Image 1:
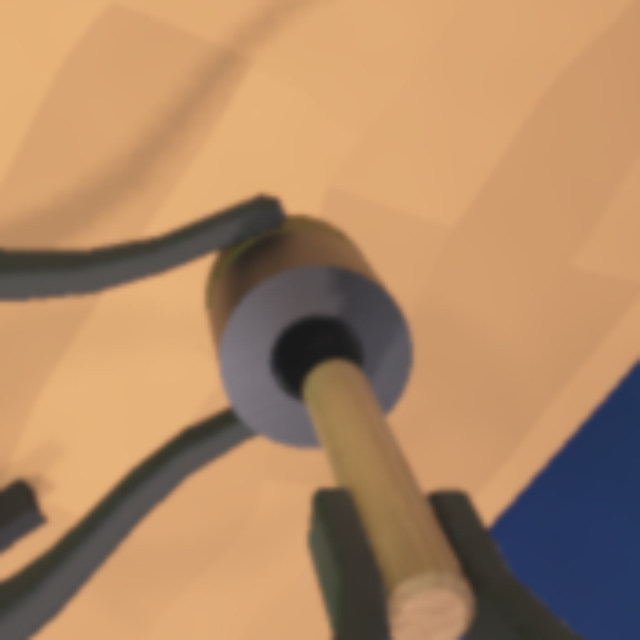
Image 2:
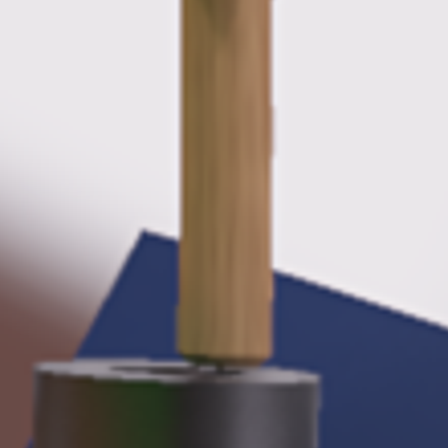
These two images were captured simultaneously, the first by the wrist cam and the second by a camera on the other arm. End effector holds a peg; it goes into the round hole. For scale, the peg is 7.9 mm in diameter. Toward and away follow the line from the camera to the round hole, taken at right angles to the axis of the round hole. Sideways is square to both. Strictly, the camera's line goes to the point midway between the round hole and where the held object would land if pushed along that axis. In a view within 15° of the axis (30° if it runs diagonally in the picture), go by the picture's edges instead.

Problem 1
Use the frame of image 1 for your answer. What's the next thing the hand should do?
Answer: Shift the peg 4.2 mm to the near side. Then guide it straight in.
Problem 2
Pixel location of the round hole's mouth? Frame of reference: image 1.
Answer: (317, 359)
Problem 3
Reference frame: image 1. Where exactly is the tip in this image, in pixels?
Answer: (334, 388)
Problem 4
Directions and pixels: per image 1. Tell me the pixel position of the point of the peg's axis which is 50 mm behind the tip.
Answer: (423, 596)
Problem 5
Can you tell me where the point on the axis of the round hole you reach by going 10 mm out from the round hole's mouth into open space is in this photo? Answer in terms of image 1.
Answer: (329, 389)
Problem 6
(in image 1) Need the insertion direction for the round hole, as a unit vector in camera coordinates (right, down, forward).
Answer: [0.00, -0.42, 0.91]
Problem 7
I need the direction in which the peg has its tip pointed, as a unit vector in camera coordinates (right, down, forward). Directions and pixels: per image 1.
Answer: [0.01, -0.42, 0.91]
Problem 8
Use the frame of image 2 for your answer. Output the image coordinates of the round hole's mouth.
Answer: (176, 370)
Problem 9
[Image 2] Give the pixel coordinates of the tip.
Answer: (223, 365)
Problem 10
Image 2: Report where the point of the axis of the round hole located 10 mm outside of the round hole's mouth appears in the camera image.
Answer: (178, 250)
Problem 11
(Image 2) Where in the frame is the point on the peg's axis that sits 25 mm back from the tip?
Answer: (226, 71)
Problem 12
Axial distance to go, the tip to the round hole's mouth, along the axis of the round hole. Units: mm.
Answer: 0.5 mm
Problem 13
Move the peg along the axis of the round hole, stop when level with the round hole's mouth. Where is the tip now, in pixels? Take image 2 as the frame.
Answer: (223, 371)
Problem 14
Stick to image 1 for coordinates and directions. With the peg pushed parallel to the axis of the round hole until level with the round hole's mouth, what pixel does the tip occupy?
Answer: (333, 386)
